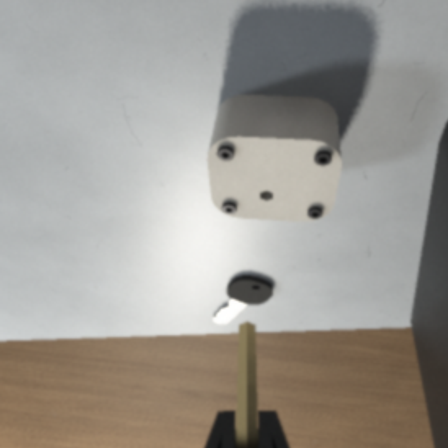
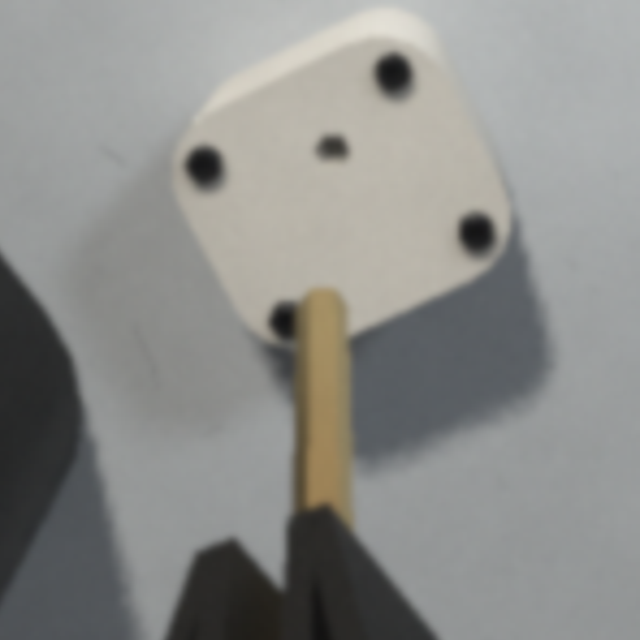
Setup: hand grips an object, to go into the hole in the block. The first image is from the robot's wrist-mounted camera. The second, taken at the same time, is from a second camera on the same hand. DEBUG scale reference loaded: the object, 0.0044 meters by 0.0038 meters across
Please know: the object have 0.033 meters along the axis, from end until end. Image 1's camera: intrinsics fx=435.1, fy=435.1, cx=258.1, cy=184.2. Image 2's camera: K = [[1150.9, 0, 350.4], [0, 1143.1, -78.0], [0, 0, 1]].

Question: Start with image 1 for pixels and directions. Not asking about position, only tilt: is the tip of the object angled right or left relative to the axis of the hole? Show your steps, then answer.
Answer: Tip at [247, 327]
20 mm back along its center line: [247, 405]
If it were straight, that would be at [238, 423]
The difference has a component of 7.2 px right
At about 5.22 px/mm, that's 7.2 / 5.22 = 1.4 mm
Its rear end leans asin(1.4 / 20) = 4° that way, so its tip points left
Answer: left
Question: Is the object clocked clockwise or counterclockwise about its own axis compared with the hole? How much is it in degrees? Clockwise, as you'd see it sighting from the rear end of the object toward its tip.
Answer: Can't tell exactly from this view: probably between 24° clockwise and 5° counterclockwise. I'd look again from closer, or from another side.
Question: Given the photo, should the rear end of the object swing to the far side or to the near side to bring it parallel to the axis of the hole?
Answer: far side
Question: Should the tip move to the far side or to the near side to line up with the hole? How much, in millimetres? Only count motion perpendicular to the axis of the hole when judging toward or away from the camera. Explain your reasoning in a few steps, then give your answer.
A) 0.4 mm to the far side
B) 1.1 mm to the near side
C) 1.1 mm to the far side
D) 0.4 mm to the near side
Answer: Image 1: tip at [247, 327], hole at [266, 195]
Image 2: tip at [322, 302], hole at [332, 151]
Let g be the gap along the axis, d the offset away from image 1's camera, and s the offset to the right in image 1
s ≈ -2.2 mm
In image 1 it looks 30.4 mm out along the axis: 0.73 g + 0.68 d + 0.01 s = 30.4
In image 2 it looks 12.7 mm out along the axis: 0.31 g - 0.74 d + 0.6 s = 12.7
Solving: g = 42.7 mm, d = -1.1 mm
Answer: C
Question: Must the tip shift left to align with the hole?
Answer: no
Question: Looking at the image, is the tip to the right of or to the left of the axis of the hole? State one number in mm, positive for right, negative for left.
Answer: -2.2
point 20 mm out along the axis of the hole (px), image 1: [262, 250]
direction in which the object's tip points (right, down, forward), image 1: [-0.02, -0.44, 0.90]
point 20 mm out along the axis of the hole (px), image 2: [317, 207]
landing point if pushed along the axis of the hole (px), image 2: [353, 154]
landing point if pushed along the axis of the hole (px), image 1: [259, 192]
